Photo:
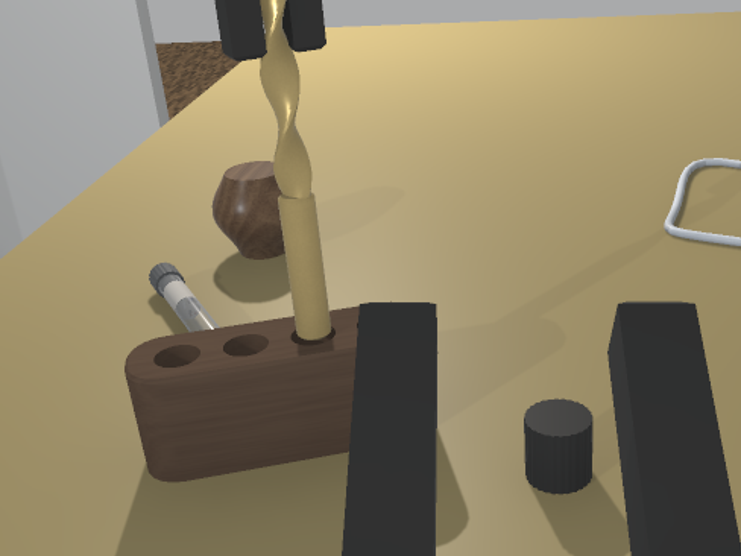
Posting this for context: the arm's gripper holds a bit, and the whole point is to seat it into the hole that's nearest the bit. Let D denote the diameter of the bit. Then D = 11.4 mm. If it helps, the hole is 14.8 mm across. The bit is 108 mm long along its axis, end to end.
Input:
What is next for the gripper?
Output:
It's lined up and straight, so guide it straight in.
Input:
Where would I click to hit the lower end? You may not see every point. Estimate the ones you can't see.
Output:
(314, 333)
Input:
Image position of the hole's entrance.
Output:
(313, 334)
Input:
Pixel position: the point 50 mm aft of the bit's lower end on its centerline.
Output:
(295, 190)
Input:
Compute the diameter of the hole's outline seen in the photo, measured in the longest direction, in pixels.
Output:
45 px
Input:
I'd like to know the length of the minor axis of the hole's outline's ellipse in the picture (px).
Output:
21 px
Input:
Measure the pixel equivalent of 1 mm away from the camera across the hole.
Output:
1.4
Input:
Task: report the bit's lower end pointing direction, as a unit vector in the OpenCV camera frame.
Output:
[0.06, 0.89, 0.46]
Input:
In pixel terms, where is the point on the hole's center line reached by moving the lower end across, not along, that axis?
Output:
(313, 334)
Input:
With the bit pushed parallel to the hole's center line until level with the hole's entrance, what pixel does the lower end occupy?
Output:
(314, 334)
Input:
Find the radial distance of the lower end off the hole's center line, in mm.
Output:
0.5 mm
